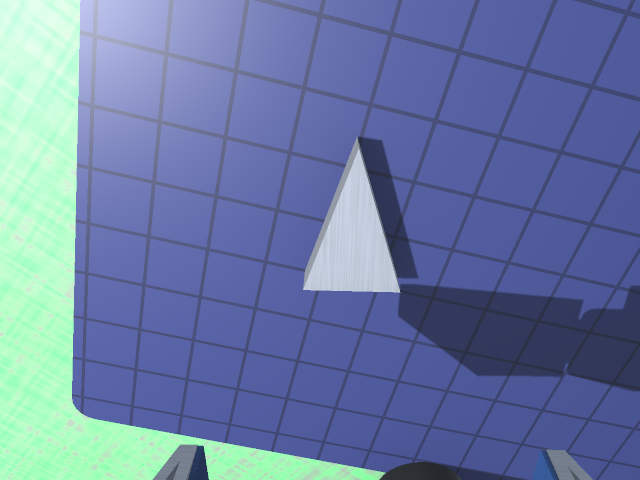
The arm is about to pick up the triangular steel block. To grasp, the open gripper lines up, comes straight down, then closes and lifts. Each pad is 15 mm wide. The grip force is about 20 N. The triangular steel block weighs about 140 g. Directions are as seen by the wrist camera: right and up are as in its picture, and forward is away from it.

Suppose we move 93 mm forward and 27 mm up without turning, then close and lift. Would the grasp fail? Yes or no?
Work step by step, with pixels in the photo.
Open fingertips: (253, 310) and (443, 312)
Their height above the table: 8 mm
Way in: clear.
Between the pads: nothing. They close 7 mm to the side of it.
Answer: Yes

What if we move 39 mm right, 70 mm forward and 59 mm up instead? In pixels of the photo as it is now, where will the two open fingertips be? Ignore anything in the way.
(347, 235) and (561, 236)

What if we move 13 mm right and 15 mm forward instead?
(265, 442) and (558, 446)
